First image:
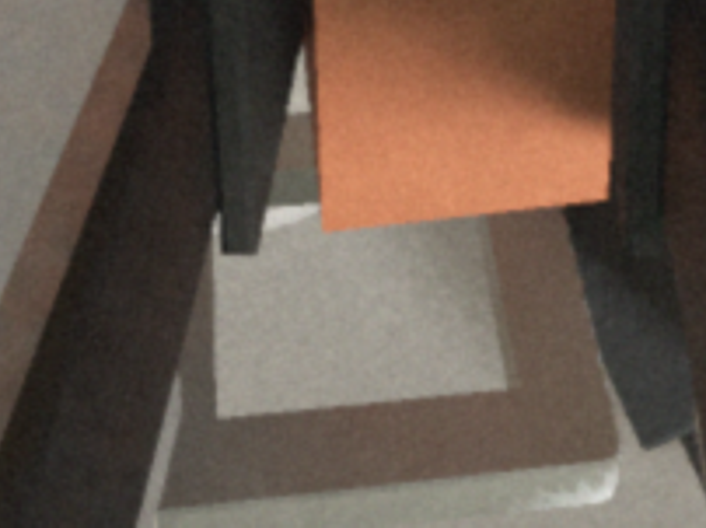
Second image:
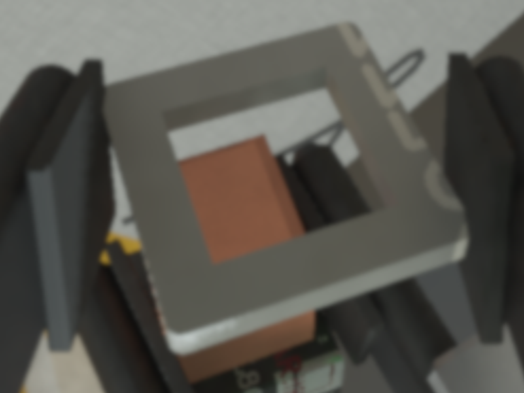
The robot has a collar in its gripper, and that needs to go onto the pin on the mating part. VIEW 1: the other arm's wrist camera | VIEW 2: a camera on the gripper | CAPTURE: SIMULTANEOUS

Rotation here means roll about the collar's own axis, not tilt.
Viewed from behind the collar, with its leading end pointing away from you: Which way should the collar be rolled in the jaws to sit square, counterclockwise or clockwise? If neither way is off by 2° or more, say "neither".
clockwise

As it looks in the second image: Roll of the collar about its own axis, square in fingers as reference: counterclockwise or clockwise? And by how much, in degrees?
counterclockwise, 20°
